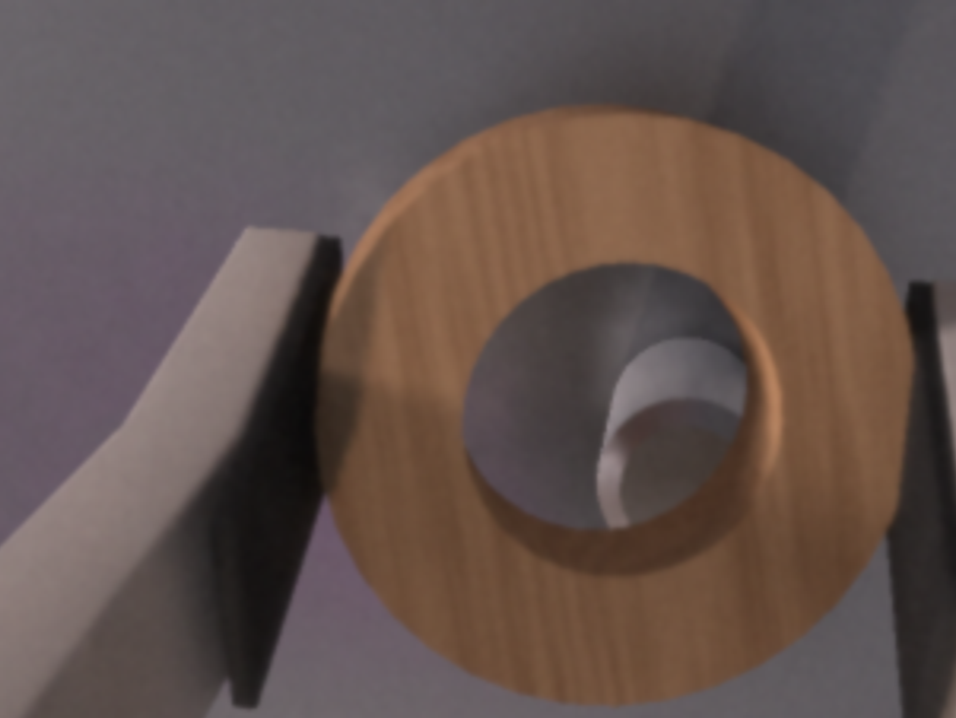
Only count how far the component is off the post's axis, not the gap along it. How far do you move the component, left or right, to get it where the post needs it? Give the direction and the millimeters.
6 mm right
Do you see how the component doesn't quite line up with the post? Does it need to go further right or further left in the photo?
It needs to go further right.
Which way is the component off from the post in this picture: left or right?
left
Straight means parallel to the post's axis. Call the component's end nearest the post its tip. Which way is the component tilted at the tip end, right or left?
Left
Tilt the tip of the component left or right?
Right
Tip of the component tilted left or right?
Left
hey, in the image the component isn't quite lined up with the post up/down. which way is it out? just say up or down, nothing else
up
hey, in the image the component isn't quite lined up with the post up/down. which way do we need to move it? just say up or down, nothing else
down
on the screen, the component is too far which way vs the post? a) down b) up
b
